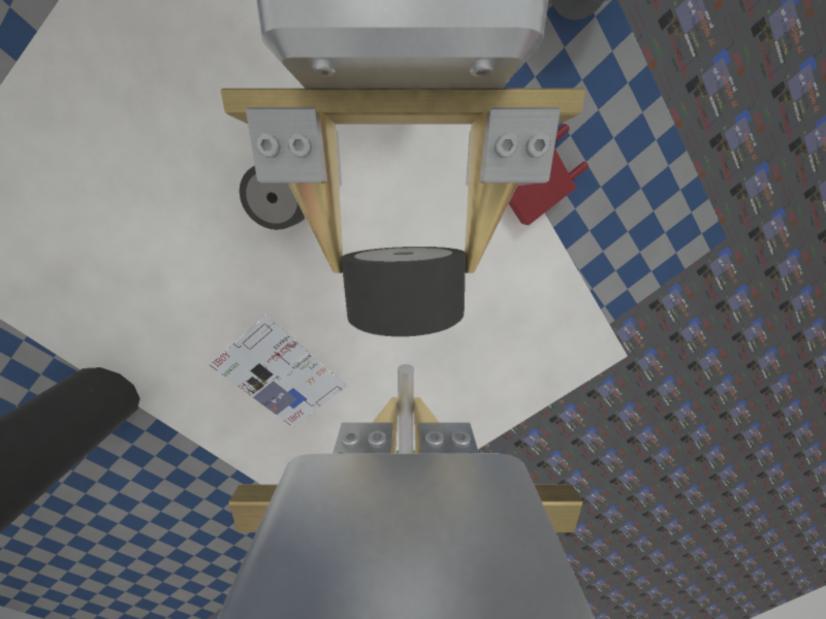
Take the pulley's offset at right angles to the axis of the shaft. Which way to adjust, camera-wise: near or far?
Far.

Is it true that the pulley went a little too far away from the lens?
No

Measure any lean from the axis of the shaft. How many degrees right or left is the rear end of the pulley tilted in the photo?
2° left.

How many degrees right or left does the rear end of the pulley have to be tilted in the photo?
2° right.

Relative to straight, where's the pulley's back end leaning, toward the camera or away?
It's leaning away from the camera.
